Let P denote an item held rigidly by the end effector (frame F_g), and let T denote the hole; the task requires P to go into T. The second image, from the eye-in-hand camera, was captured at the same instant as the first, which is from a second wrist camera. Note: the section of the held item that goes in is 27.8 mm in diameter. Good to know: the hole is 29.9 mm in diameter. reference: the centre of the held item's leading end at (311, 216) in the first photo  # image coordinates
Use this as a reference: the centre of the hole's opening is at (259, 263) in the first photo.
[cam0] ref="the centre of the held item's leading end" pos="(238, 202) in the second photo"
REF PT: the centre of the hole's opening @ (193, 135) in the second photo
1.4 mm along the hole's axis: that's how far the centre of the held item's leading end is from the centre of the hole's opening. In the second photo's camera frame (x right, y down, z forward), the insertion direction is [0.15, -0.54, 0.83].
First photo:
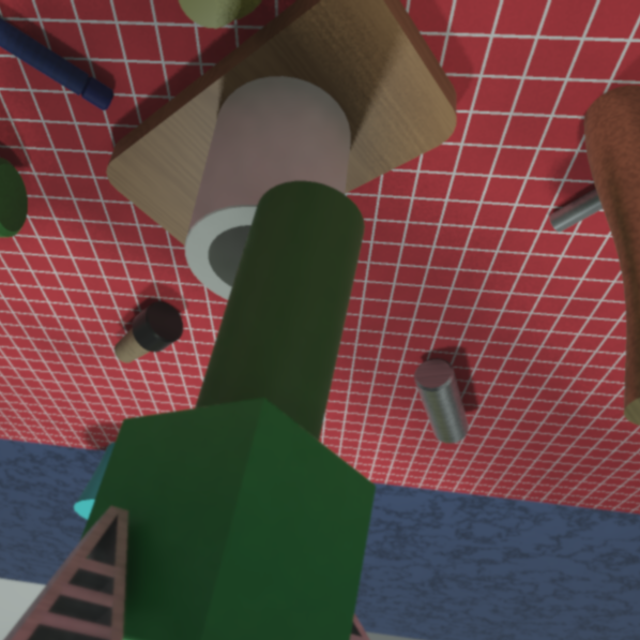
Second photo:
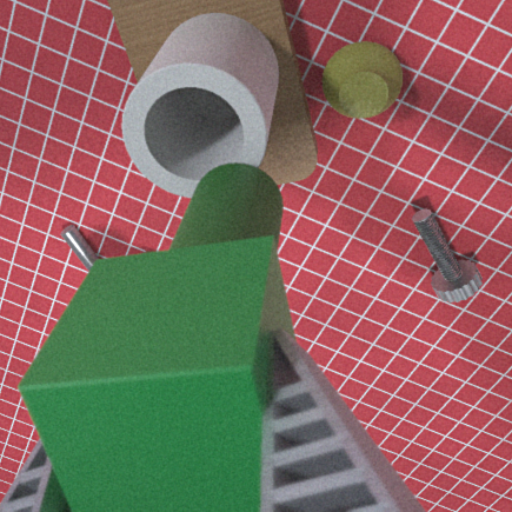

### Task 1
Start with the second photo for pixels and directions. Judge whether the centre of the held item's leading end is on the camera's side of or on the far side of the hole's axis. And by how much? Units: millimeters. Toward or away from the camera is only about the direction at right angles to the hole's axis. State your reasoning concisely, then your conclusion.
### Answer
The second photo: leading end at (238, 202), hole at (193, 135)
The first photo: leading end at (311, 216), hole at (259, 263)
Let g be the gap along the axis, d the offset away from the second photo's camera, and s the offset to the right in the second photo
s ≈ 18.9 mm
In the second photo it looks 13.7 mm out along the axis: 0.45 g + 0.89 d - 0.09 s = 13.7
In the first photo it looks -13.7 mm out along the axis: 0.77 g - 0.18 d - 0.62 s = -13.7
Solving: g = 1.3 mm, d = 16.6 mm
=> 16.6 mm to the far side
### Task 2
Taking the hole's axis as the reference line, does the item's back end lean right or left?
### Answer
Left
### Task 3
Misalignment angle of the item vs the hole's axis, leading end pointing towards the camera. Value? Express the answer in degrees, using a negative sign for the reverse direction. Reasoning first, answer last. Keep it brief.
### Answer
If it were straight, the item would be seen about 31° from end-on
It's seen about 25° from end-on
Its back end leans 31 - 25 = 6° towards the camera, so its leading end points away from the camera
=> -6
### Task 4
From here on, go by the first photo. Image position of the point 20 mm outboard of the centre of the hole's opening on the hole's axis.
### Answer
(248, 320)
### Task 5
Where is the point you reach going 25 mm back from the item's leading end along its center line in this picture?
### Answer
(290, 296)
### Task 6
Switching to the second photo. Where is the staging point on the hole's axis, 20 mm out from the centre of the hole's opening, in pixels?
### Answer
(180, 166)
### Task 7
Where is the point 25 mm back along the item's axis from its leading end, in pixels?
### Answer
(227, 240)
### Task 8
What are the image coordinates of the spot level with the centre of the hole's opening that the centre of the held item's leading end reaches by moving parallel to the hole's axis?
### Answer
(239, 200)
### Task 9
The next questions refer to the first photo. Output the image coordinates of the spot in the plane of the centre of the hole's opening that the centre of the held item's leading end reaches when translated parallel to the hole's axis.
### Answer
(311, 212)
